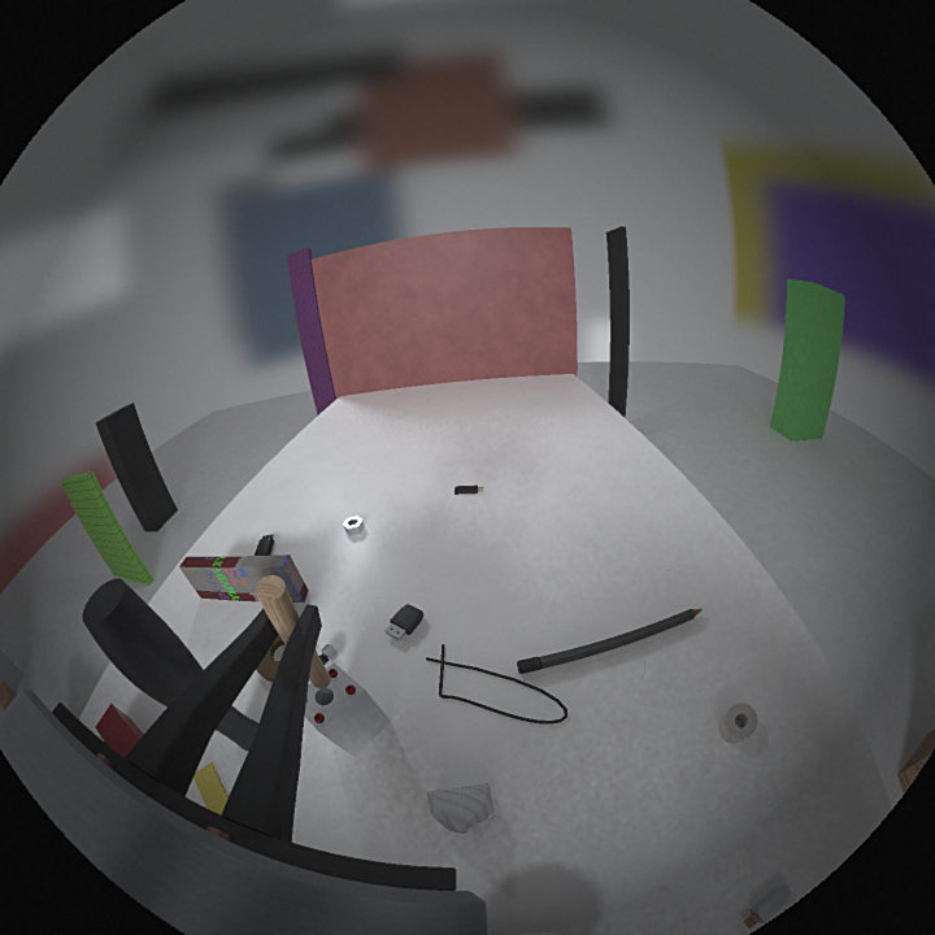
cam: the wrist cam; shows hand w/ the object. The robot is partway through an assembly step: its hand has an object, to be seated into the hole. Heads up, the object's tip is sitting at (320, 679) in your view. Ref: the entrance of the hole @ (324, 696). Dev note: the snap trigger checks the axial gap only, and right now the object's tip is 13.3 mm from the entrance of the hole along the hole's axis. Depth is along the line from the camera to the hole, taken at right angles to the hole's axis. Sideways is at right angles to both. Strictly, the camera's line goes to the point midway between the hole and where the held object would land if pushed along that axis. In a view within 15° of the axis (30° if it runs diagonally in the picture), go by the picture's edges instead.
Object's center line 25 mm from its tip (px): (309, 660)

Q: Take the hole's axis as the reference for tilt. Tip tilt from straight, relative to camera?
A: 14.1° away from the camera.

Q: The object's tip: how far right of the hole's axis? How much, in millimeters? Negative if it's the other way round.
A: 5

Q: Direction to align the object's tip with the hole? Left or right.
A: Left
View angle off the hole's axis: 34.4 degrees
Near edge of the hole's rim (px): (330, 702)

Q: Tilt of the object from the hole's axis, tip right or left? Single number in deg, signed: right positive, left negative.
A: -3.3

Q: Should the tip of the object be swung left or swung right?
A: It should be swung right.
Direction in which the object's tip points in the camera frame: [-0.14, 0.82, 0.56]
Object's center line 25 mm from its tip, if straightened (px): (299, 653)
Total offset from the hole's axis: 5 mm
